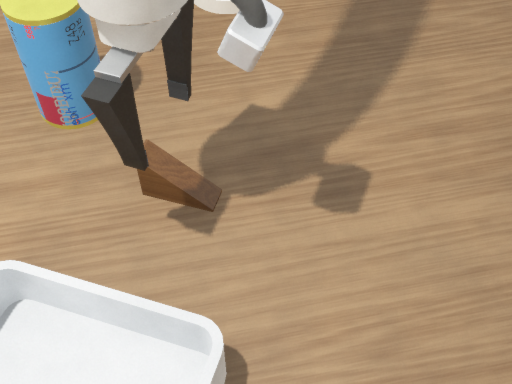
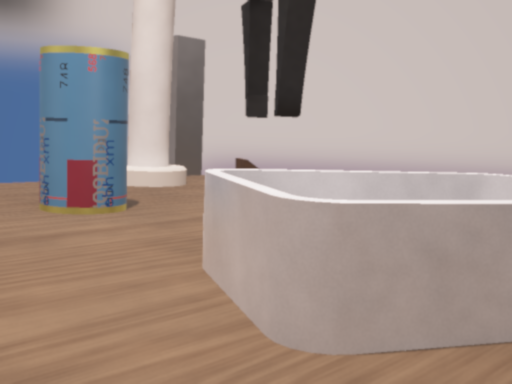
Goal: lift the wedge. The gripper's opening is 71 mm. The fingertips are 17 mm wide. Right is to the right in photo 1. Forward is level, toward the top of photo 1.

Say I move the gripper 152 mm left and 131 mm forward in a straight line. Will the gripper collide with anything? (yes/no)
yes
